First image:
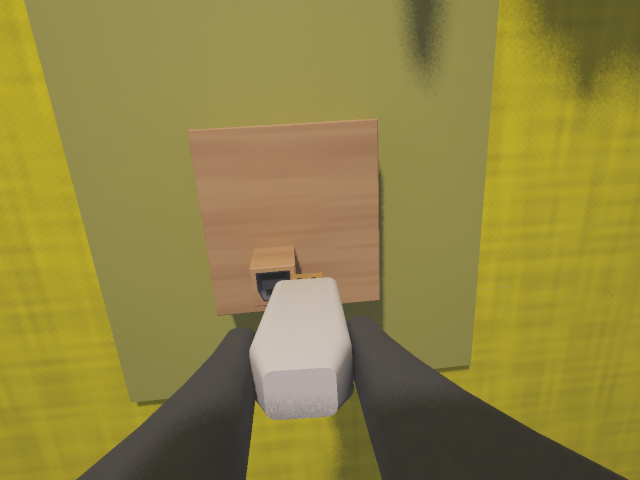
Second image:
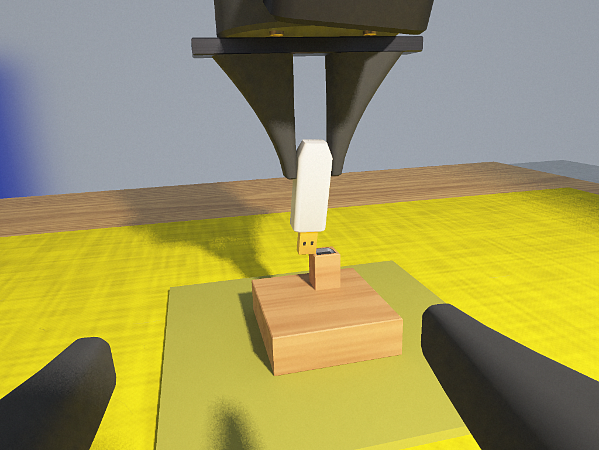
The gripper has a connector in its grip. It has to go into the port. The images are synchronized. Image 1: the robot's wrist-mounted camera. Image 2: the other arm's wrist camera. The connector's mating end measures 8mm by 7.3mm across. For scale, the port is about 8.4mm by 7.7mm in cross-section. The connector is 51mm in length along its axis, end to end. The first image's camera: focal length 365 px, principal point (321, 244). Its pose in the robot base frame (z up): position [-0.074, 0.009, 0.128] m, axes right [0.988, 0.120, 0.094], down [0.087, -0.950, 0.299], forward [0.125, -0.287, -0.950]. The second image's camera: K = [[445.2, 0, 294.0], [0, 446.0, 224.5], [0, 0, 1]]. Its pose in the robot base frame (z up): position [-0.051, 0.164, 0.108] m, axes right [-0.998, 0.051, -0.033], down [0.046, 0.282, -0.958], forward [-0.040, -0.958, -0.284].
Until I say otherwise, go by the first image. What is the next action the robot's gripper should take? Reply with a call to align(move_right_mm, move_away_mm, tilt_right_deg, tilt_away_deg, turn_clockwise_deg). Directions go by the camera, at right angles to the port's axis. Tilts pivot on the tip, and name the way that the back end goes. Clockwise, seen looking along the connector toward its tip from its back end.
align(-8.9, -0.1, 4, 9, 0)
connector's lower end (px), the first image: (307, 286)
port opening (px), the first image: (274, 286)
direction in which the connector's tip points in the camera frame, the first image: [-0.02, -0.16, 0.99]
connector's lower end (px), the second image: (305, 250)
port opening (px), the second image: (324, 251)
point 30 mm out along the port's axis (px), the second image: (323, 187)
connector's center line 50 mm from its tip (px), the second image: (314, 144)
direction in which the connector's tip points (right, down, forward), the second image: [-0.07, 0.91, 0.41]
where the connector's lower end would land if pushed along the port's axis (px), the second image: (305, 252)
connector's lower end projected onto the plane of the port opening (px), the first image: (307, 285)

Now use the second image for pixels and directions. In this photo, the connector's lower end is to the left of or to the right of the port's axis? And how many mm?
left, 9 mm
